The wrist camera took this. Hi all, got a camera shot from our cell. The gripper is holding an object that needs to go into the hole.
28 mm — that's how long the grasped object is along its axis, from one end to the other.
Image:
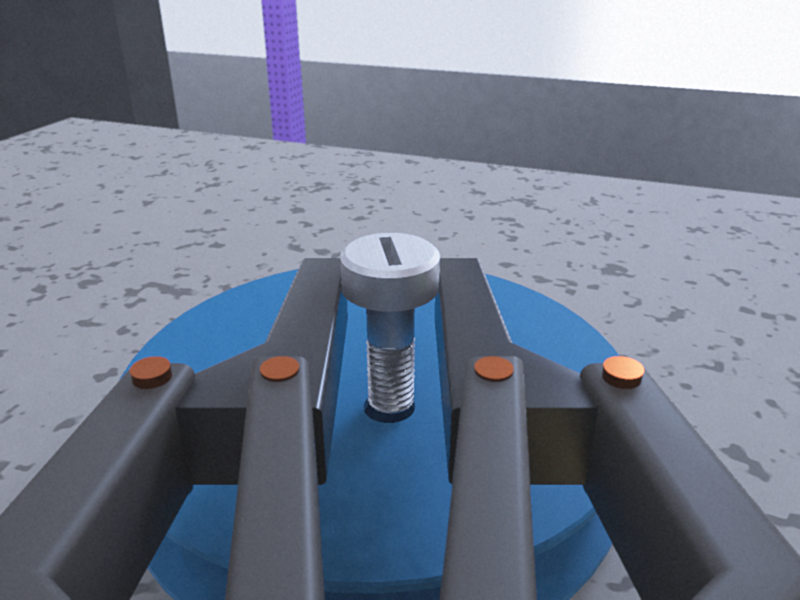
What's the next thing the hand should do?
It's lined up and straight, so slide it straight in.
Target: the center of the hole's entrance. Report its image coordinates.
[389, 406]
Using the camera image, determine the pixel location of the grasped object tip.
[391, 400]
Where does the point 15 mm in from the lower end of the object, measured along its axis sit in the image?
[390, 325]
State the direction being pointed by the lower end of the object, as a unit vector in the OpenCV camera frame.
[0.00, 0.87, 0.48]
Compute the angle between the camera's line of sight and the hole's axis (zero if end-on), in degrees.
52
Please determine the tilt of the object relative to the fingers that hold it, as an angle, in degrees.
90
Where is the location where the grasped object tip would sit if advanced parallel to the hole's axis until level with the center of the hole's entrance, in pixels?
[391, 405]
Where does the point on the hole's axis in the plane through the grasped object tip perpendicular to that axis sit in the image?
[389, 401]
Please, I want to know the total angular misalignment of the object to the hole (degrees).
0
